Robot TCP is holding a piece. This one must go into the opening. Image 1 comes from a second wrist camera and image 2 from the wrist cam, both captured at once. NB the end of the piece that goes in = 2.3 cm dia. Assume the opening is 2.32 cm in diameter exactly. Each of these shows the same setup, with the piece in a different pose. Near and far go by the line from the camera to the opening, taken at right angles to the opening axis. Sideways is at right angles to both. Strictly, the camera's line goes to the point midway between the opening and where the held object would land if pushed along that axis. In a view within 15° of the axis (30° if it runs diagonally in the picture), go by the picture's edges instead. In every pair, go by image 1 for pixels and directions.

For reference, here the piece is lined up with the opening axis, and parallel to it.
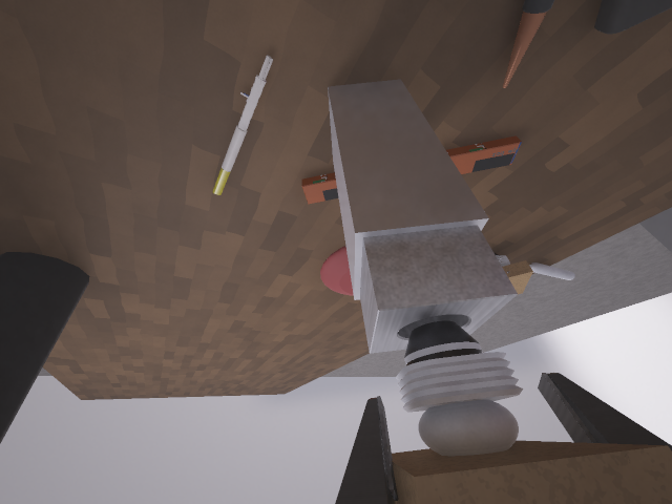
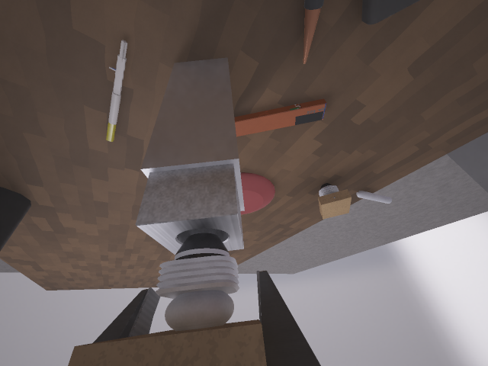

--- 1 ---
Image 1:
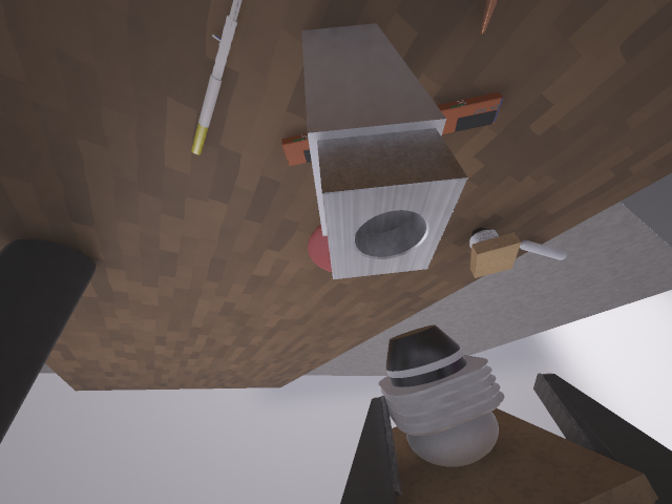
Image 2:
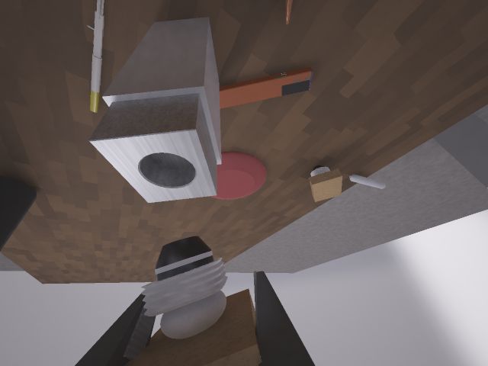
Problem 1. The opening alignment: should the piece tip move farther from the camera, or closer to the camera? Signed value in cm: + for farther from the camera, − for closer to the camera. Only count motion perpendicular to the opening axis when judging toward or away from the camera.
-1.65
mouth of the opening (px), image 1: (390, 237)
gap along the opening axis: 2.58 cm

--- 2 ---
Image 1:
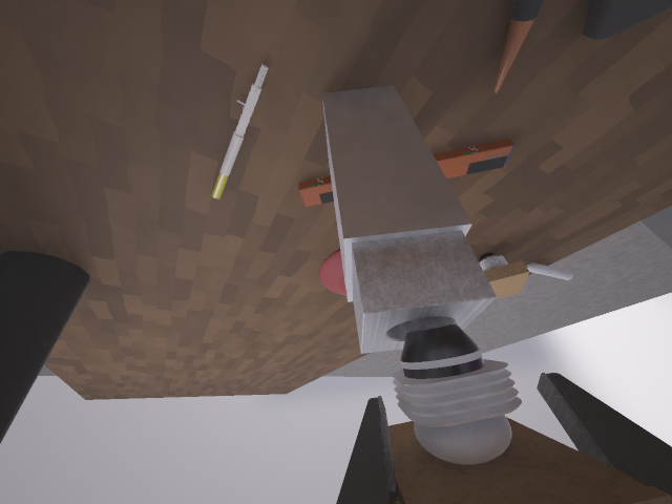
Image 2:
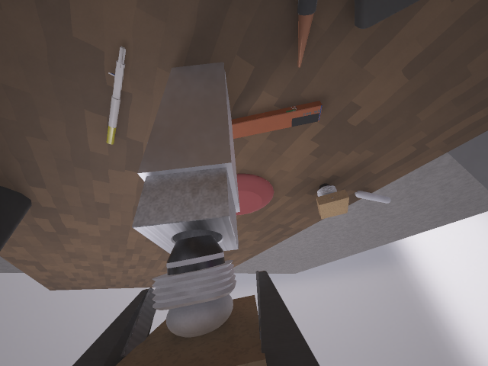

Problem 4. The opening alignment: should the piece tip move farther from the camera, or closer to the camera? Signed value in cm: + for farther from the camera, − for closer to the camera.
0.80
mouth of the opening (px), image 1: (419, 330)
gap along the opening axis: 0.25 cm

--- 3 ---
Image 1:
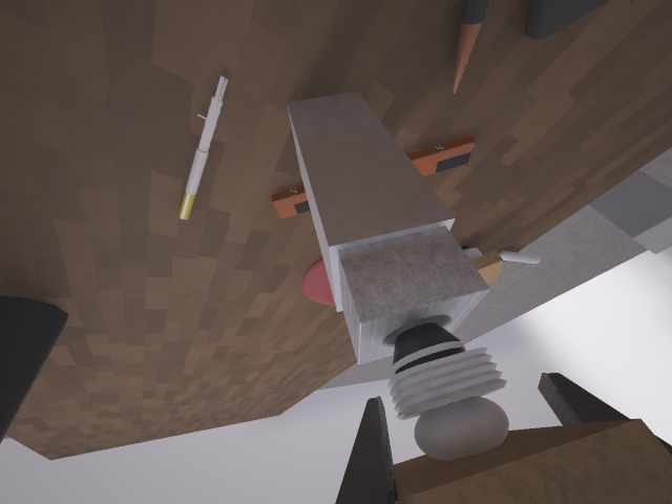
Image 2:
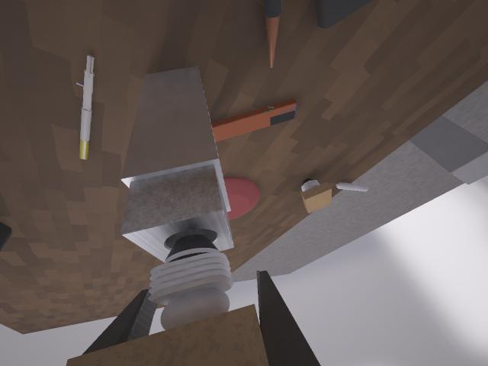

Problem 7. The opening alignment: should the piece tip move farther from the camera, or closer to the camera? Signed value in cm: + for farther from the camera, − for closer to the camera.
0.00
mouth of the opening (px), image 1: (416, 332)
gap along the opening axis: 0.02 cm

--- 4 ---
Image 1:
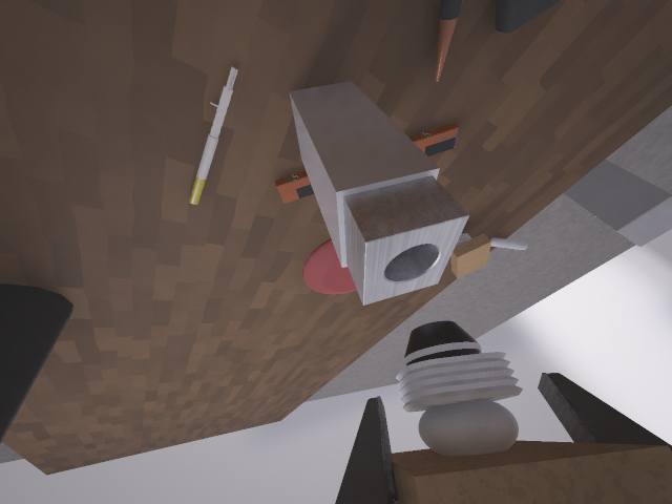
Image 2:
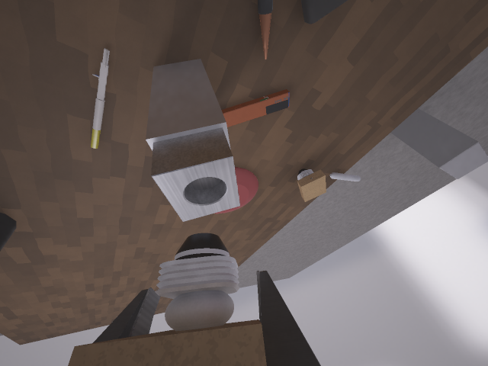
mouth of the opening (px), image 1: (412, 265)
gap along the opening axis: 2.58 cm
